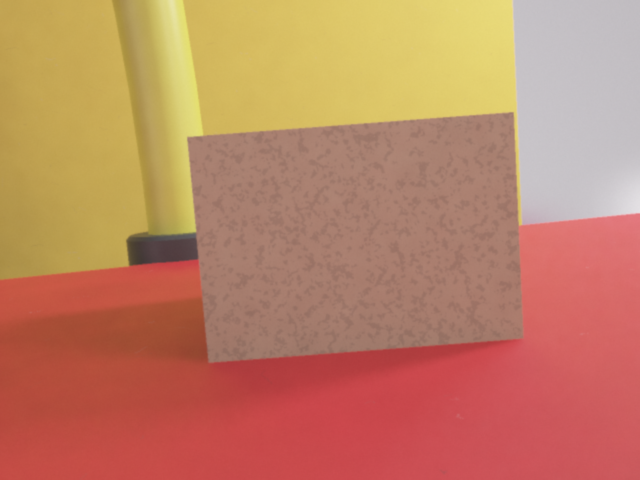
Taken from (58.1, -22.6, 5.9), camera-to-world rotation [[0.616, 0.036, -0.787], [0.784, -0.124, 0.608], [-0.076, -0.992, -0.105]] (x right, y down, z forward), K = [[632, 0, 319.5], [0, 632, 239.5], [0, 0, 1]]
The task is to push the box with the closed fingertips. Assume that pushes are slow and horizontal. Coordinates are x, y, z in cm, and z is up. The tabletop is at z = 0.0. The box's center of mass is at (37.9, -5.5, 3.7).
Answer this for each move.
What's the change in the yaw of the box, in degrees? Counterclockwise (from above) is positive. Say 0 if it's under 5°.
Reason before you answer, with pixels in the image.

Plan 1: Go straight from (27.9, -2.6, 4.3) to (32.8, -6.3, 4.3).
Center of mass: (347, 223)
Path: (270, 203) to (262, 210)
Looking along the push, its line passes 3.8 cm right of the center of mass.
Pushing on the right turns it counterclockwise.
Answer: 17
